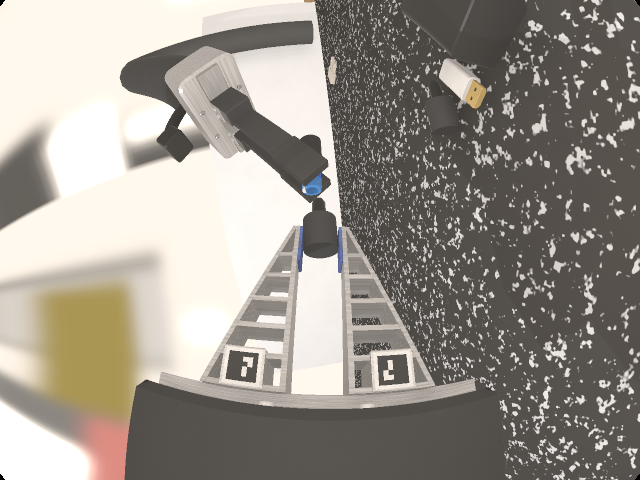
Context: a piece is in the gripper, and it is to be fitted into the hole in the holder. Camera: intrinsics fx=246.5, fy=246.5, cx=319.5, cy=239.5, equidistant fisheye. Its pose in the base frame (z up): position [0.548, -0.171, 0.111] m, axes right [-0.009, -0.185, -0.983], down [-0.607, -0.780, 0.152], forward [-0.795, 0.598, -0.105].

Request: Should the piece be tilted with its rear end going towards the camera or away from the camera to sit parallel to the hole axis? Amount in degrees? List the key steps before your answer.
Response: Tip at (318, 200)
30 mm back along its center line: (320, 242)
If it were straight, that would be at (320, 246)
The difference has a component of 3.0 px towards the camera
At about 0.54 px/mm, that's 3.0 / 0.54 = 5.6 mm
Its rear end leans asin(5.6 / 30) = 11° that way, so its tip points away from the camera
Answer: away, 11 degrees
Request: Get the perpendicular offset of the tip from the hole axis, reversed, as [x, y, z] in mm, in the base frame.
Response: [-8.4, 3.3, 3.2]
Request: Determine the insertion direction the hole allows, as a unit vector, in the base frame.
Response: [0.32, 0.94, -0.13]
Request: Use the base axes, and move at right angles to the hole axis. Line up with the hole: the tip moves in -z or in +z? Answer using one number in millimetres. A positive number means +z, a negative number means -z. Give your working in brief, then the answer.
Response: Move right ≈ -3.7 mm, along [0.01, -0.14, -0.99]
Move away from the camera ≈ 8.8 mm, along [-0.95, 0.32, -0.06]
z: -3.7 × -0.99 + 8.8 × -0.06 = 3.1 mm
Answer: +3.1
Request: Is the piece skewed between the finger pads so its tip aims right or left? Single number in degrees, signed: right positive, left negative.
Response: -4
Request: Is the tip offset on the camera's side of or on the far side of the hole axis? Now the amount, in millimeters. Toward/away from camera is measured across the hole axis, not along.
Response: camera's side, 8.8 mm
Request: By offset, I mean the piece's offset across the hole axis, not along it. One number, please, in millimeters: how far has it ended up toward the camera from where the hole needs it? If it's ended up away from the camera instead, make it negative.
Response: +8.8 mm
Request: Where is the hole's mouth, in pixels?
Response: (312, 190)
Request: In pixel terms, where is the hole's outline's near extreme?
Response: (311, 187)
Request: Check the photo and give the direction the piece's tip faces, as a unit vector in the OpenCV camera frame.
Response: [-0.05, -0.87, 0.49]
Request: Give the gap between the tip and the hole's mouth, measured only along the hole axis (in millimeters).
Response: 12.1 mm
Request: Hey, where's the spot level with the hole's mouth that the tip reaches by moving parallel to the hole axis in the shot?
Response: (317, 183)
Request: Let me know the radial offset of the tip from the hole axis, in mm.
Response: 9.6 mm
